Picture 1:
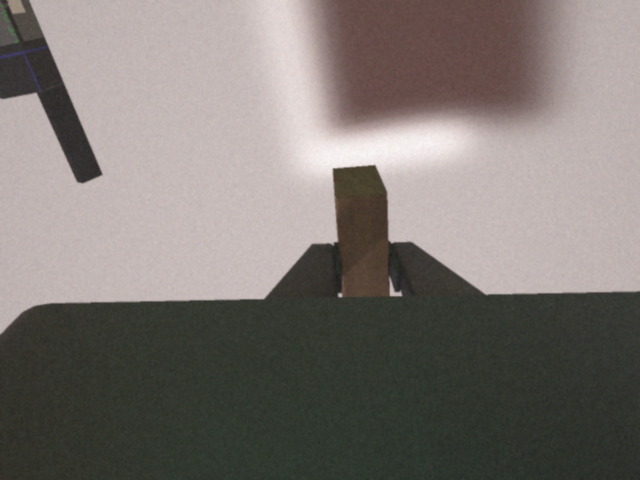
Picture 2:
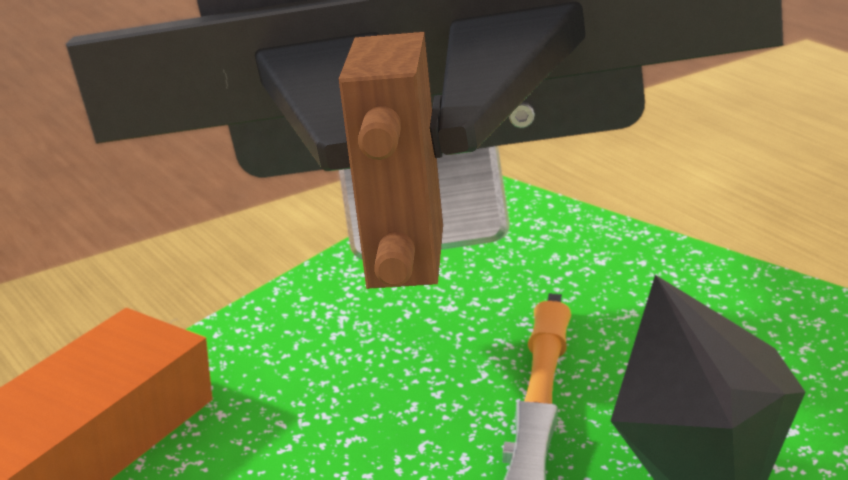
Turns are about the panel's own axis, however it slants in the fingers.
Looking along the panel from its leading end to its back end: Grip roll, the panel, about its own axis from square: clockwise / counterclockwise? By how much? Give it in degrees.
clockwise, 4°
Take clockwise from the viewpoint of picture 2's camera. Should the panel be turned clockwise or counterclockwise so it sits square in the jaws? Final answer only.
counterclockwise
